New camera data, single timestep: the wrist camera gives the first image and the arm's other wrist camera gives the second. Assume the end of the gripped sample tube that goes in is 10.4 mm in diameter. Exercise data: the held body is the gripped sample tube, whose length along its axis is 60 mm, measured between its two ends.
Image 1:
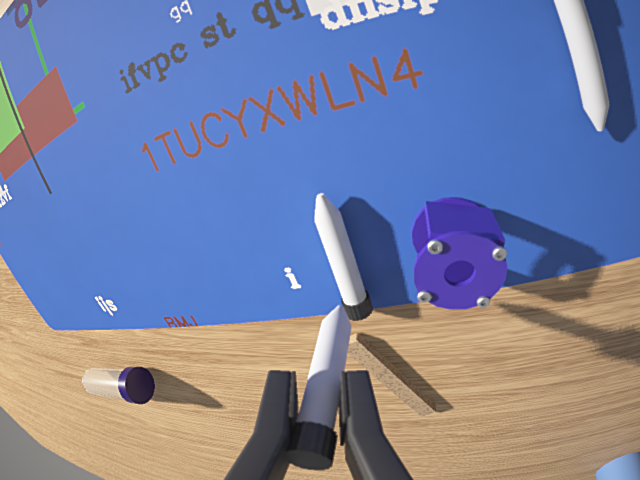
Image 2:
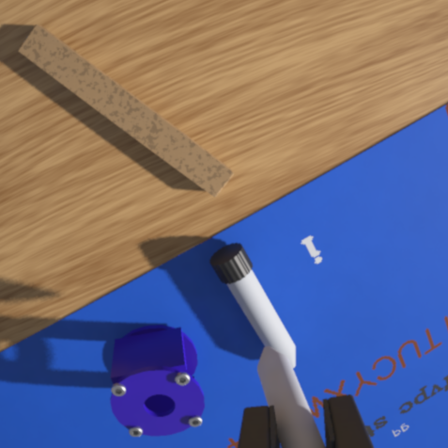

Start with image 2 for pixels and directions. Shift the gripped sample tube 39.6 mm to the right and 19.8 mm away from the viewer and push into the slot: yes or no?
No. That move goes the wrong way. Shift the gripped sample tube 39.6 mm to the left and 19.8 mm away from the viewer. Then guide it straight in.
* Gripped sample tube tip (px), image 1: [340, 308]
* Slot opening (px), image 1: [459, 273]
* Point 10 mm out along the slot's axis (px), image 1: [463, 292]
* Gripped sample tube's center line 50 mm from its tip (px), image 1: [314, 429]
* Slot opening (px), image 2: [159, 405]
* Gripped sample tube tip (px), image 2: [267, 349]
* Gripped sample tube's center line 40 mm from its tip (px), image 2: [299, 436]
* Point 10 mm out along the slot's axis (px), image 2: [160, 425]
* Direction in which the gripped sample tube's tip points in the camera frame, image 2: [-0.17, -0.28, 0.94]
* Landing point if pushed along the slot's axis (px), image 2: [264, 342]
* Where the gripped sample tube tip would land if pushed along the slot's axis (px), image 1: [341, 301]
